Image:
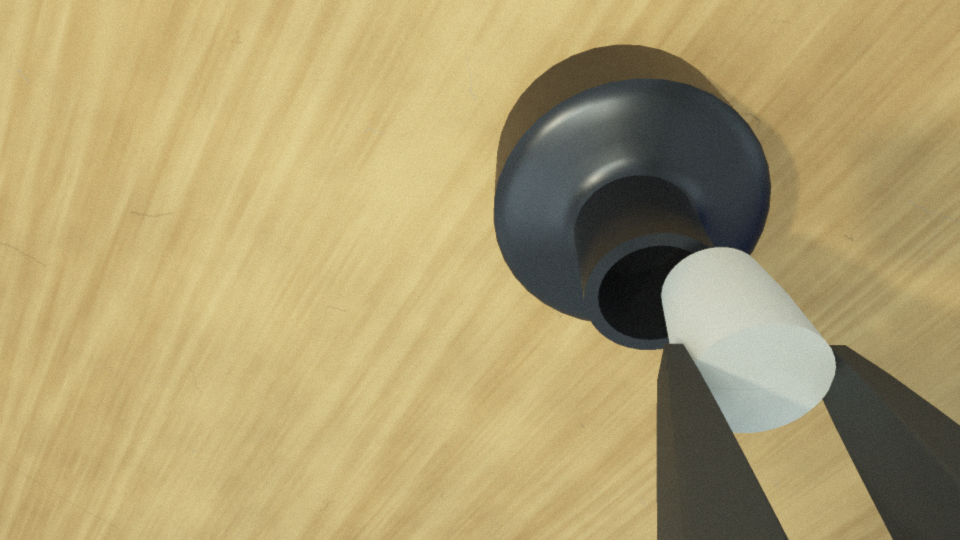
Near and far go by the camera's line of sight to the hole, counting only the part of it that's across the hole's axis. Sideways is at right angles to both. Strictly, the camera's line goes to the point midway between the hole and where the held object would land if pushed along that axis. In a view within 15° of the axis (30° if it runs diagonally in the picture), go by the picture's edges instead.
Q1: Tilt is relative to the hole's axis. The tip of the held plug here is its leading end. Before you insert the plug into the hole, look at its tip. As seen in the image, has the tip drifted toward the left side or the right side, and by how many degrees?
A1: The left side, 2 degrees

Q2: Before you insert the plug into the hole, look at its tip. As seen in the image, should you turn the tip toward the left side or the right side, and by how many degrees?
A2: The right side, 2 degrees

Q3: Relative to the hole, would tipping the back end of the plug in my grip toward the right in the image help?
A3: No

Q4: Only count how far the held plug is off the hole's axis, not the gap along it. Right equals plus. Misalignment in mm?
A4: 13.1 mm

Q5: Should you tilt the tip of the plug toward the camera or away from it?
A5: away
